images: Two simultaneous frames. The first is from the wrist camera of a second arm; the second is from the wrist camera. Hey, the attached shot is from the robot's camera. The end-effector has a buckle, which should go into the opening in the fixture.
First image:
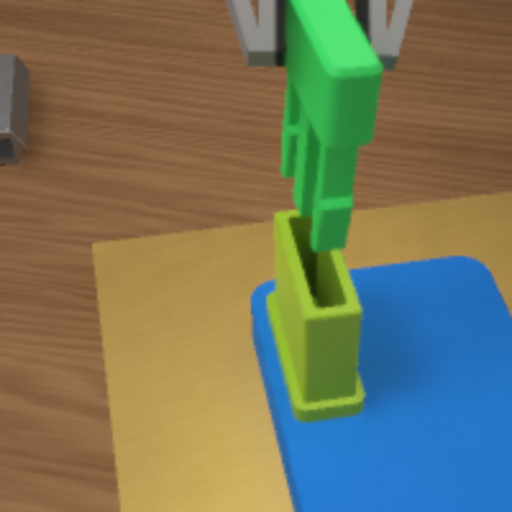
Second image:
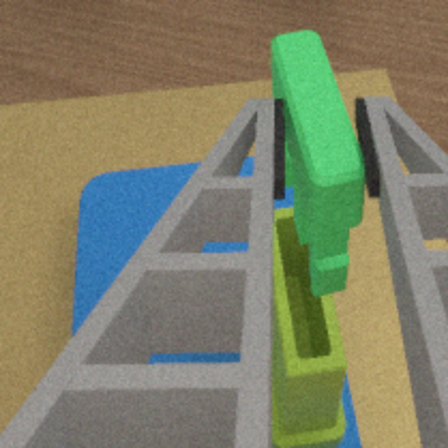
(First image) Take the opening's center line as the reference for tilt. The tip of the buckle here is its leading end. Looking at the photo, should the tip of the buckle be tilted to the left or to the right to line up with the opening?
To the right.
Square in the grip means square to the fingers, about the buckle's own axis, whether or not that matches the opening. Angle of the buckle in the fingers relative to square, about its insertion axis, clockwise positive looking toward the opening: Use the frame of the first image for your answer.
-12°
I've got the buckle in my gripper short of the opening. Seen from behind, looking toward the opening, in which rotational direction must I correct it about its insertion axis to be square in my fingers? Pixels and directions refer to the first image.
Clockwise
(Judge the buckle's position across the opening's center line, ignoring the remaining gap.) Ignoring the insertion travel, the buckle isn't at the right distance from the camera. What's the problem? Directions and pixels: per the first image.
It's too close to the camera.
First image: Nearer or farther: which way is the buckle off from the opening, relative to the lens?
Nearer
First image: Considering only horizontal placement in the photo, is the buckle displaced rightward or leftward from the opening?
It's displaced leftward.
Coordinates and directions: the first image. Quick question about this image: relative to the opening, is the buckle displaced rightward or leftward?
It's displaced leftward.
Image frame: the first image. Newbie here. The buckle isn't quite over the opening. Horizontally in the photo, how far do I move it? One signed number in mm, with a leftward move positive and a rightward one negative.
-1.2 mm
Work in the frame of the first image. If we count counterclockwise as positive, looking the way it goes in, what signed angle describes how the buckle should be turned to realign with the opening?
-4°
